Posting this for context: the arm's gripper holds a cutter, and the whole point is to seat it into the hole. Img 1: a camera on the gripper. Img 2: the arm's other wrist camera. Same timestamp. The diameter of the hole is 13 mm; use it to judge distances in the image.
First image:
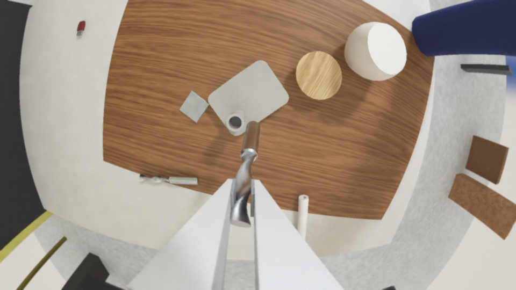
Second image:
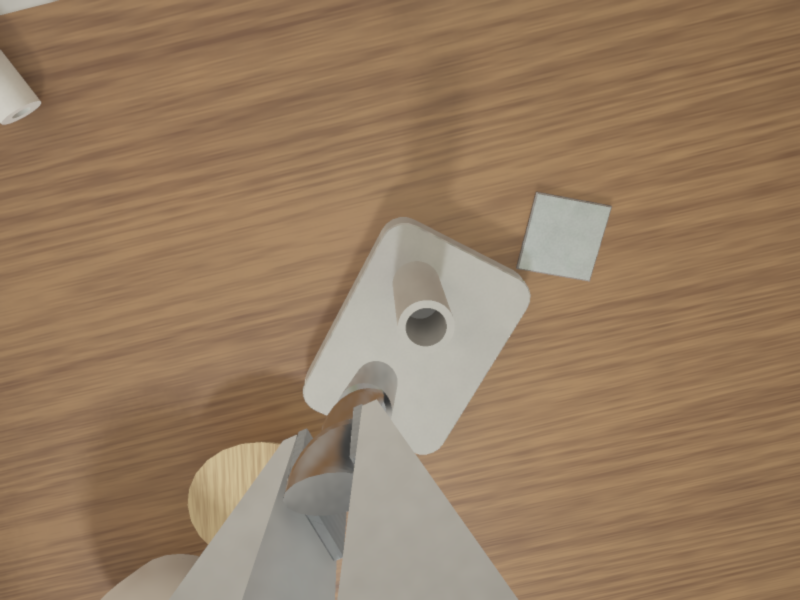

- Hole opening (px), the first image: (235, 122)
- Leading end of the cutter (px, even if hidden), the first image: (253, 126)
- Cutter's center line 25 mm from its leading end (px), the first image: (251, 141)
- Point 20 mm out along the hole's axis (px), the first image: (233, 126)
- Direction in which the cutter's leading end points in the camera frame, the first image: [0.05, -0.56, 0.83]
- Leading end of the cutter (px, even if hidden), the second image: (376, 381)
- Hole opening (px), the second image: (426, 327)
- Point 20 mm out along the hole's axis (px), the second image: (432, 353)
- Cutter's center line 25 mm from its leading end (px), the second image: (369, 397)
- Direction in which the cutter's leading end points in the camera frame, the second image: [0.03, -0.02, 1.00]
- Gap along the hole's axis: 20.8 mm
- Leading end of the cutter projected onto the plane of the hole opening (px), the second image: (375, 351)
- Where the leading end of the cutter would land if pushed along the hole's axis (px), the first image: (253, 122)
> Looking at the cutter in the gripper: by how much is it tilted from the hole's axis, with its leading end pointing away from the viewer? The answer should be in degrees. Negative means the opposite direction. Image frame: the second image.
19
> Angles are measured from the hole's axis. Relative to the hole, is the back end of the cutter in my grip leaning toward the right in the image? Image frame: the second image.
No
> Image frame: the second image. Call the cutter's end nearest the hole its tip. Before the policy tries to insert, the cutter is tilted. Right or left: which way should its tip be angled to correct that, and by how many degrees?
Left, 2 degrees
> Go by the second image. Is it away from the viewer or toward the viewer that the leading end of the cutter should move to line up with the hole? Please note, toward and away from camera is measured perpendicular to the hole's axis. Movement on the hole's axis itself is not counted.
Toward
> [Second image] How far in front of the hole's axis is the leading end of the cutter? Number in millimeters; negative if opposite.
-6.2
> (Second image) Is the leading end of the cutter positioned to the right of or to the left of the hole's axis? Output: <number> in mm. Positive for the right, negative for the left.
-16.7
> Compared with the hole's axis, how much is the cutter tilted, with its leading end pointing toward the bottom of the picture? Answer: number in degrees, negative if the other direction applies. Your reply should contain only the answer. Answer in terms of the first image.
-18
